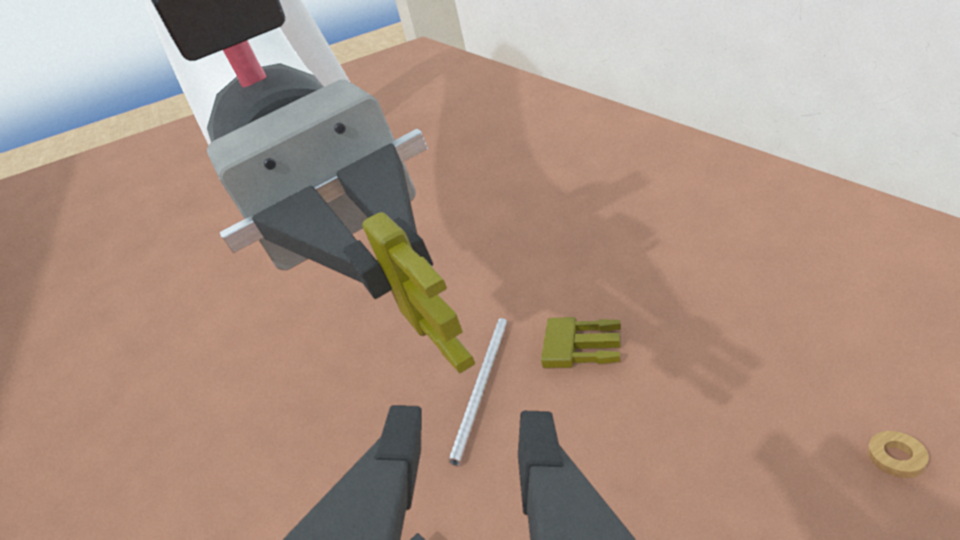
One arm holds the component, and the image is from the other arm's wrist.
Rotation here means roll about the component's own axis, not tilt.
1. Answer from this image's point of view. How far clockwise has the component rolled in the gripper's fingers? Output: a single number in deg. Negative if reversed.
+3
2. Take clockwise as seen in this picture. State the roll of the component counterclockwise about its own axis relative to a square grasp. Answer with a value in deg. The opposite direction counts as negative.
-3
